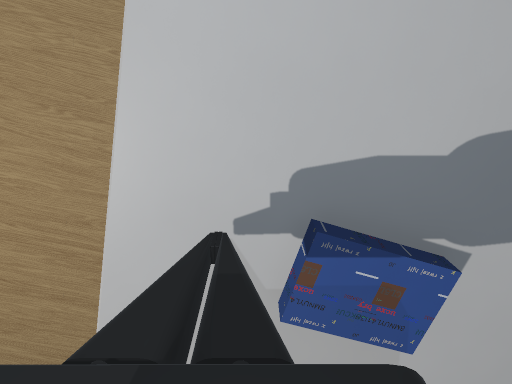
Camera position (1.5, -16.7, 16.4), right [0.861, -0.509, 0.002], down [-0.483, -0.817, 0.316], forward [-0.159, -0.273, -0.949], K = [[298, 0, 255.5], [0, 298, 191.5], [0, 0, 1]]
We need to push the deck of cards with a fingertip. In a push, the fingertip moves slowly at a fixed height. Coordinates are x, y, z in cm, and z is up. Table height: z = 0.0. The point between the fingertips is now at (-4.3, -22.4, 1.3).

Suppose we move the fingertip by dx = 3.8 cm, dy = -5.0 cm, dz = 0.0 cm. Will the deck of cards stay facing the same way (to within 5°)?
Yes

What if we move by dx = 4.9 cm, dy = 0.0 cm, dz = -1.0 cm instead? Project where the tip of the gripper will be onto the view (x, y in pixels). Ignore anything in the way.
(293, 191)

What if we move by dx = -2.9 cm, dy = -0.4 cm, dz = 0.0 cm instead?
(180, 267)

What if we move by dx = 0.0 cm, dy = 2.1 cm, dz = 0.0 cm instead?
(198, 210)

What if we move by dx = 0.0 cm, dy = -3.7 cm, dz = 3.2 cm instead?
(252, 328)
